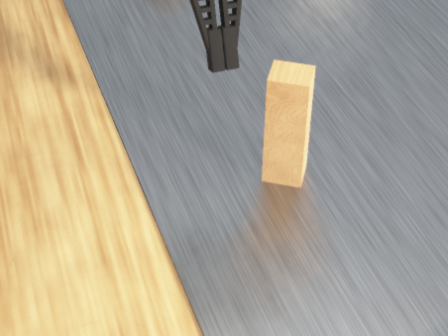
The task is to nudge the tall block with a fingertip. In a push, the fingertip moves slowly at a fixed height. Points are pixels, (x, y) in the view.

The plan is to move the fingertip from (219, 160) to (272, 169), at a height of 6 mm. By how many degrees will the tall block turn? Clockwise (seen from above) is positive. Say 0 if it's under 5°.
-12
